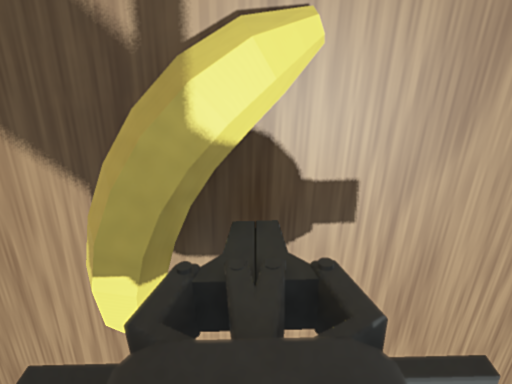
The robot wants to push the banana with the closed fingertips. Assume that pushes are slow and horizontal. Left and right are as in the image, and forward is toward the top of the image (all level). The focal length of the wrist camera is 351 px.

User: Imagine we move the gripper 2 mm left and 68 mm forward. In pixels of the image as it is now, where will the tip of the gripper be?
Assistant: [250, 49]

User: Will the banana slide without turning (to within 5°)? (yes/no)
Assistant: no
